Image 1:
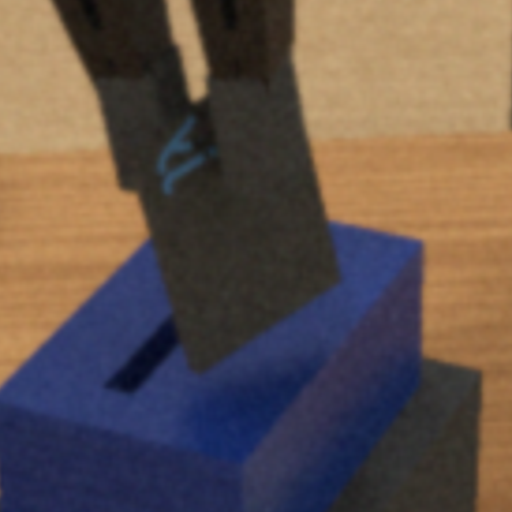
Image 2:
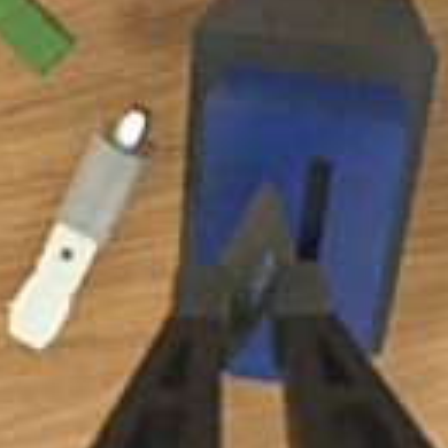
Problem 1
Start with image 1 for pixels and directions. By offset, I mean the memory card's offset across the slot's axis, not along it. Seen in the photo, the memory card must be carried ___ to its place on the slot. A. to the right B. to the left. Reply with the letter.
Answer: B
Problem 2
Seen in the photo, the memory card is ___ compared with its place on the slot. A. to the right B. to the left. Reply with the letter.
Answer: A
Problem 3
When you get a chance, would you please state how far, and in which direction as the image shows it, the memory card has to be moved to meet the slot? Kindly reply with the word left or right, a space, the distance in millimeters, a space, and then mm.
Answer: left 12.7 mm
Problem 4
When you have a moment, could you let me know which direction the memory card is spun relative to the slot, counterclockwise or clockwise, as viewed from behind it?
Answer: Clockwise
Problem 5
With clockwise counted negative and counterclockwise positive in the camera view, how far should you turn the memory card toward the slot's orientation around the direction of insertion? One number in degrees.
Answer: +24°
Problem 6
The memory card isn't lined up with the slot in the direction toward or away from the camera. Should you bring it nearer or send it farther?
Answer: Farther
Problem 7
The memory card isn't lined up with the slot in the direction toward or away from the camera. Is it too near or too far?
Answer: Too near
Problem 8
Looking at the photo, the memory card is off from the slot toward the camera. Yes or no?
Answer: Yes
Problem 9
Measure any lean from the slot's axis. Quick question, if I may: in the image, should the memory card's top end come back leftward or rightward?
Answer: It should come back 11° rightward.
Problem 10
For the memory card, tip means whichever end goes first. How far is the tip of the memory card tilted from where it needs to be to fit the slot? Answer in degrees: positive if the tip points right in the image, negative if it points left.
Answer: +11°
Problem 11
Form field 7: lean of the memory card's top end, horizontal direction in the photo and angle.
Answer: Left, 11°
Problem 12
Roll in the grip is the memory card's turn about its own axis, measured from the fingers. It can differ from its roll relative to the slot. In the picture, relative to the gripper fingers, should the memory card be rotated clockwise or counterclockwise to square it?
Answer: It should be rotated counterclockwise.
